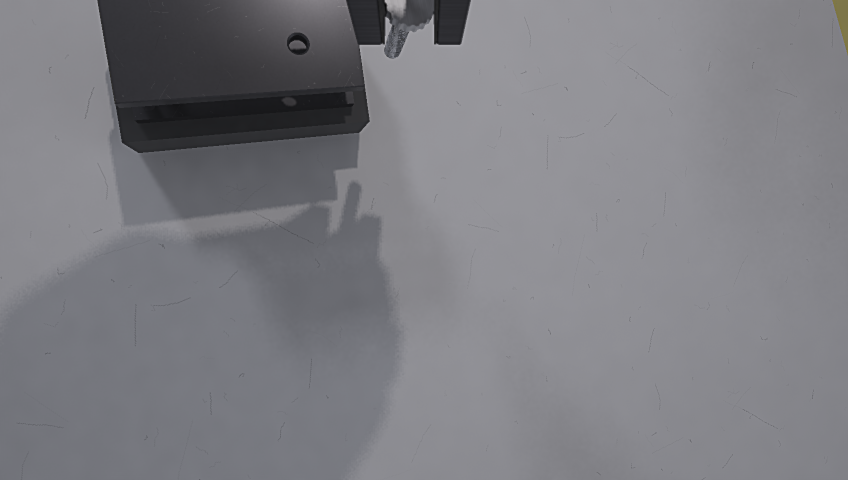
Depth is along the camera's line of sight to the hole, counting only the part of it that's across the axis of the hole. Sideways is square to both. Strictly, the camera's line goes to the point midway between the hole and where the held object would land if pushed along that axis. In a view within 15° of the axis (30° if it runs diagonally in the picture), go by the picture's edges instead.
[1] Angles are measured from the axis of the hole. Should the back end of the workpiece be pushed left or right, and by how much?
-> Right, 5°

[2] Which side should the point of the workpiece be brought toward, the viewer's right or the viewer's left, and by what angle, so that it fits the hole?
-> The viewer's left, 5°

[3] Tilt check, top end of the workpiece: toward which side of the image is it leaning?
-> Left

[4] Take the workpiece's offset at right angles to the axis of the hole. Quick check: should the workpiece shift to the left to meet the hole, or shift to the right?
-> It should shift to the left.

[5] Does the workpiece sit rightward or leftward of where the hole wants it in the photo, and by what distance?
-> Rightward, 30.2 mm

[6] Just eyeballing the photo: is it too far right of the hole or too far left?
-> It's too far right.

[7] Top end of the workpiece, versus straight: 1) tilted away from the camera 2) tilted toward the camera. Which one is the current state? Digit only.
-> 2

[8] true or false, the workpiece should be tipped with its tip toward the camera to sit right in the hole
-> true

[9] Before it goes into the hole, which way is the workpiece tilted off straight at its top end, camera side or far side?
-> Camera side
